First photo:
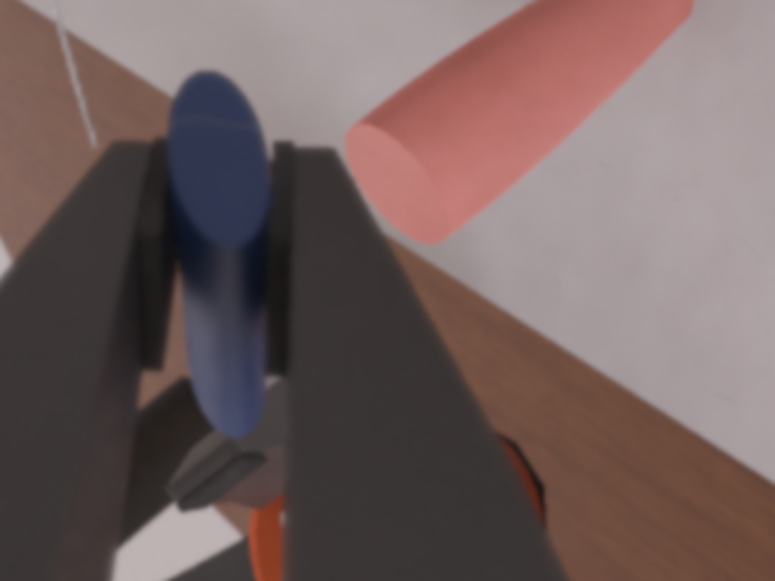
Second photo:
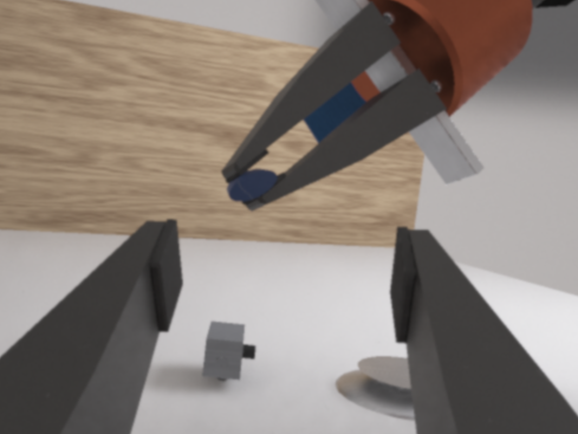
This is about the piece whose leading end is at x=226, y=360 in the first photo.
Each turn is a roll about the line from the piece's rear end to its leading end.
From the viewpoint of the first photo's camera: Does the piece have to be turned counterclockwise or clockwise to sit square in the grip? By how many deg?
clockwise, 12 degrees
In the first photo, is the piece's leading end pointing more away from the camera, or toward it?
away
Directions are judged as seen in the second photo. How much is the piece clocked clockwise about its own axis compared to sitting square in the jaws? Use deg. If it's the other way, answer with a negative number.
12
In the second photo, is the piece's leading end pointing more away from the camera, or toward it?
toward
